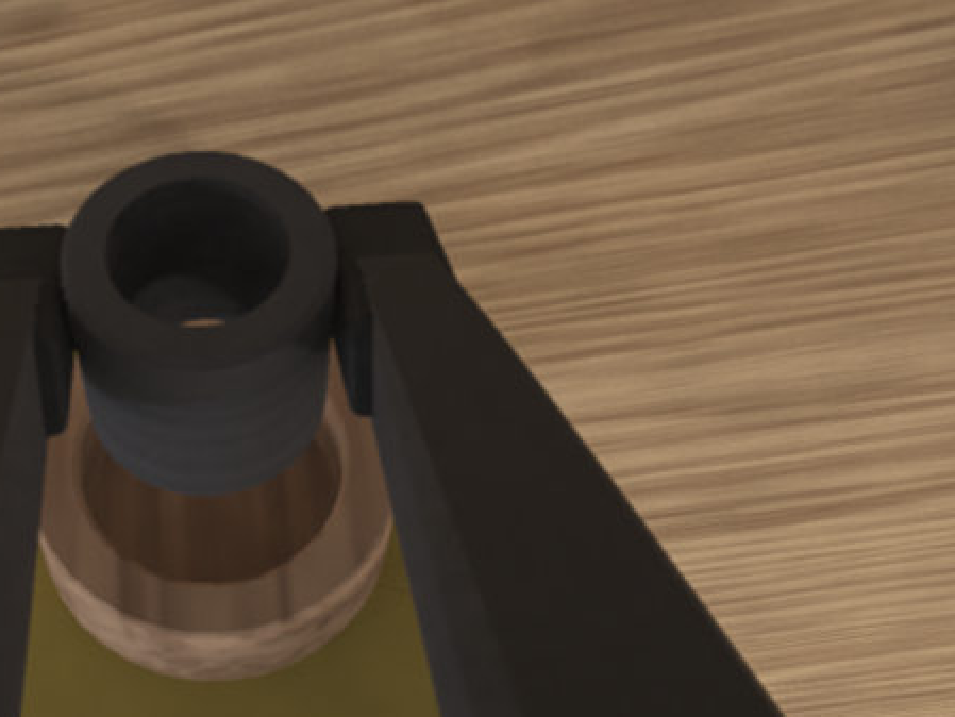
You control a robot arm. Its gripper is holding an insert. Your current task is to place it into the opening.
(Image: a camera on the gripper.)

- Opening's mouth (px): (210, 454)
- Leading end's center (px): (206, 386)
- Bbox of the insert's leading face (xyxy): [88, 289, 326, 495]
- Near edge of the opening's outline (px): (218, 580)
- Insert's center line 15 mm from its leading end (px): (200, 296)
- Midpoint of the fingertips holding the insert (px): (198, 259)
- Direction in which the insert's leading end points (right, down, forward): [0.05, 0.62, 0.78]
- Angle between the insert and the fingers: 65 deg
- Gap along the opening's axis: 18 mm
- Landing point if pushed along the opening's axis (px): (212, 472)

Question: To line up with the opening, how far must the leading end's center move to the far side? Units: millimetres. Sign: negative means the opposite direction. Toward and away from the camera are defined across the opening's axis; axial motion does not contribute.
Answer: 2

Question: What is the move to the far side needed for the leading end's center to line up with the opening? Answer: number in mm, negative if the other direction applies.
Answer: 2
